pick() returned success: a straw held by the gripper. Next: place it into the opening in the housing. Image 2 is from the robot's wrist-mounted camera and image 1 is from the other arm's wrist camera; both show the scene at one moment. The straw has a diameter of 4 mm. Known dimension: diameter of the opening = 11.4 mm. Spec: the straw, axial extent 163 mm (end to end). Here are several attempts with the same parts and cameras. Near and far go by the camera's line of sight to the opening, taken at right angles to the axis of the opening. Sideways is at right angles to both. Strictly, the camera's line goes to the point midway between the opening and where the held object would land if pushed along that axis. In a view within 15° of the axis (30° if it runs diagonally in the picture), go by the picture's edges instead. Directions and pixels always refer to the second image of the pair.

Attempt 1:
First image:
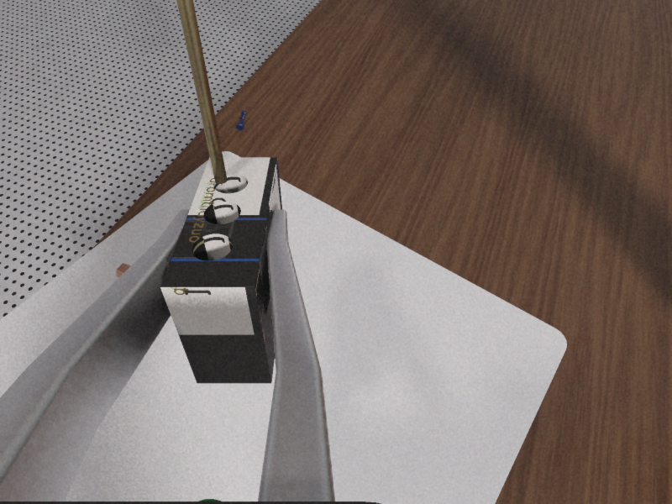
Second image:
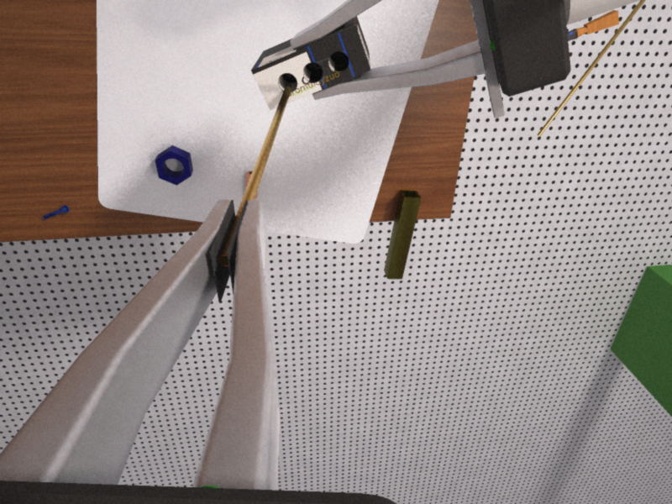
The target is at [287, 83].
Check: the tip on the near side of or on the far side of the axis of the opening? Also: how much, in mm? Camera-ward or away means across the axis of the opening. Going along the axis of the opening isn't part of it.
far side, 3 mm
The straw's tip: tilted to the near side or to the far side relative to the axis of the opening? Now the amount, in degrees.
0°
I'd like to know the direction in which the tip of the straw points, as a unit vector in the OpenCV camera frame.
[0.03, -0.59, 0.81]

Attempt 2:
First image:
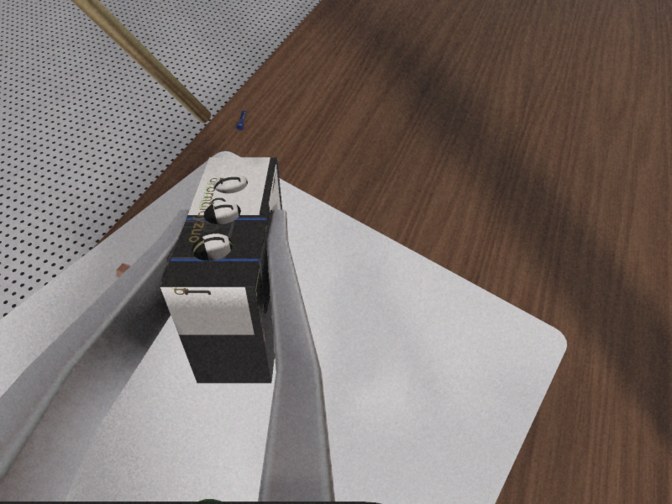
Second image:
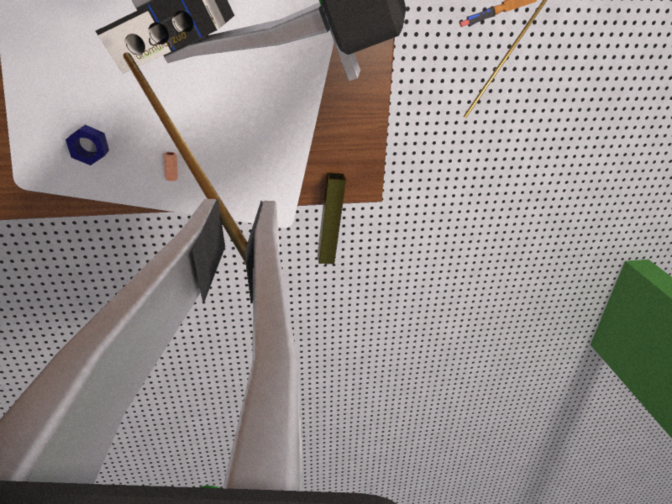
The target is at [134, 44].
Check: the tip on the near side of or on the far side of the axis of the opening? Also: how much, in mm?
near side, 6 mm
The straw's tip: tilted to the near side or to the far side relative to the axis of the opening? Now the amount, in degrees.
far side, 25°
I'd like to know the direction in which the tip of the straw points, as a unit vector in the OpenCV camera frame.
[-0.50, -0.63, 0.59]

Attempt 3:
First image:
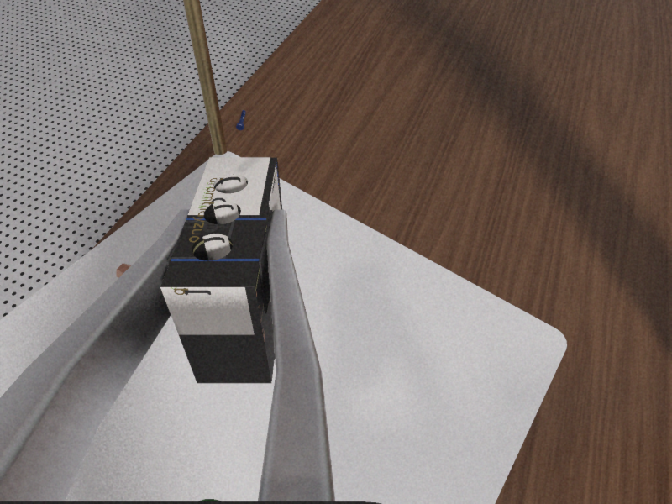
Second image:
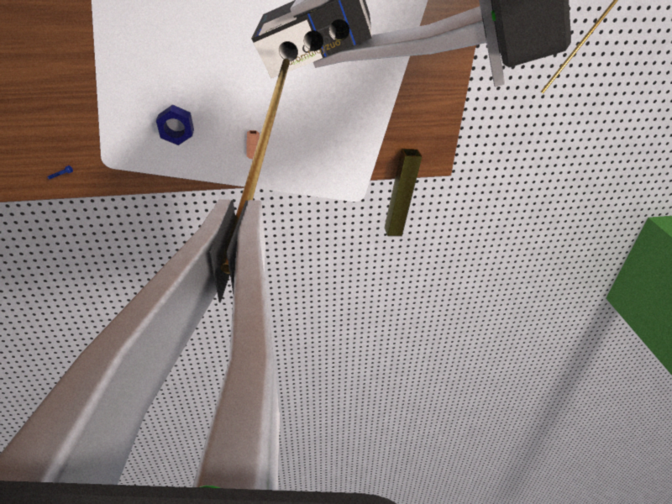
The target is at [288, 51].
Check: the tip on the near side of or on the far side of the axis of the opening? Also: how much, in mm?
far side, 2 mm
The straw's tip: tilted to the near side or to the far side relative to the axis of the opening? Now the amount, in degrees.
0°
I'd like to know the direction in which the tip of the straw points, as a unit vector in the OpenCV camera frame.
[0.03, -0.67, 0.74]
